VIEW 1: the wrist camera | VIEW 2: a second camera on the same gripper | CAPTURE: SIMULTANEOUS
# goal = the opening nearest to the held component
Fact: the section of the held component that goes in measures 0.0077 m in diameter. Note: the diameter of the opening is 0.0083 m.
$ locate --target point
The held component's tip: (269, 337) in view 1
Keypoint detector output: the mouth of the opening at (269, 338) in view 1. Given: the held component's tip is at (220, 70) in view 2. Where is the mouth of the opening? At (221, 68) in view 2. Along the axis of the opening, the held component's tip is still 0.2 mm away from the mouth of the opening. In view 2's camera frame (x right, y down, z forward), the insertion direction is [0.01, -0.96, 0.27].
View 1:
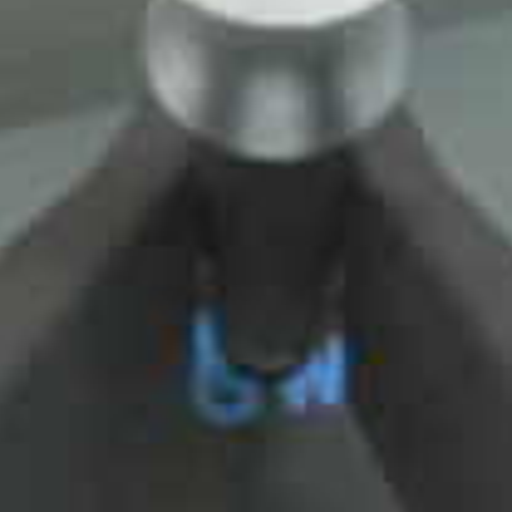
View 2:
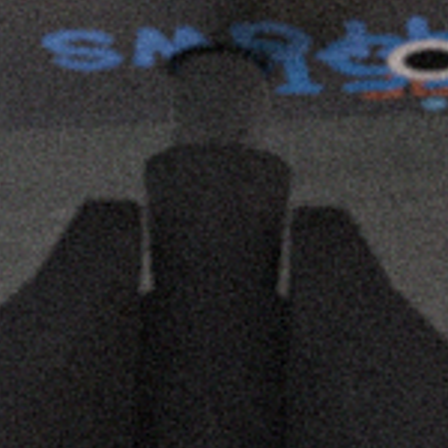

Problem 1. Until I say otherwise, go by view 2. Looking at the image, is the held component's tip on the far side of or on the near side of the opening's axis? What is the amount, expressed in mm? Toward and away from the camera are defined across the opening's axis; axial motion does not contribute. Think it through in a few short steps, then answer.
View 2: tip at (220, 70), opening at (221, 68)
View 1: tip at (269, 337), opening at (269, 338)
Let g be the gap along the axis, d the offset away from view 2's camera, and s the offset to the right in view 2
s ≈ 0.0 mm
In view 2 it looks 0.1 mm out along the axis: 0.9 g + 0.44 d = 0.1
In view 1 it looks 0.1 mm out along the axis: 0.39 g + 0.92 d = 0.1
Solving: g = 0.1 mm, d = 0.1 mm
=> far side, 0.1 mm
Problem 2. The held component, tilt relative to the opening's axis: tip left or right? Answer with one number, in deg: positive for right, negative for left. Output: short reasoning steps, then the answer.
Tip at (220, 70)
30 mm back along its center line: (210, 439)
If it were straight, that would be at (210, 439)
The difference has a component of 0.0 px left
At about 13.48 px/mm, that's 0.0 / 13.48 = 0.0 mm
Its rear end leans asin(0.0 / 30) = 0° that way
=> 0
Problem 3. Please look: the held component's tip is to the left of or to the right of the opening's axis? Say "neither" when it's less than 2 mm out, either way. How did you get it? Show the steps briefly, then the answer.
Tip at (220, 70), opening at (221, 68)
Gap along the axis ≈ 0.2 mm
Pushed straight in, it lands at (221, 68)
Its miss has a component of 0.0 px right
Scale that way ≈ 12.62 px/mm
Offset = 0.0 / 12.62 = 0.0 mm
=> neither
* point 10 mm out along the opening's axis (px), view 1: (270, 291)
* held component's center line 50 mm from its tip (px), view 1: (278, 18)
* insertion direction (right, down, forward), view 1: [-0.08, 0.45, 0.89]
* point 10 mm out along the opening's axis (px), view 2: (217, 186)
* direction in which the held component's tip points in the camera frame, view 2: [0.01, -0.96, 0.27]
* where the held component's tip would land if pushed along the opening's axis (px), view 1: (269, 338)
